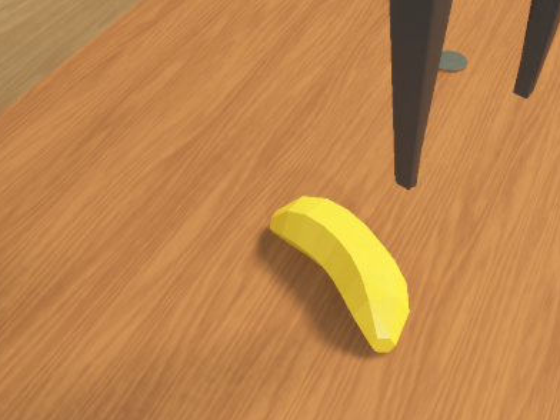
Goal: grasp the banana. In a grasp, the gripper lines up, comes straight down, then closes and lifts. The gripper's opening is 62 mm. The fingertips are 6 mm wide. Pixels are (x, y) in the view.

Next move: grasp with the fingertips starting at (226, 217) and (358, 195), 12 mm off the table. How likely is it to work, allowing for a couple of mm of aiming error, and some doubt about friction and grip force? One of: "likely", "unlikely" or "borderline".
borderline
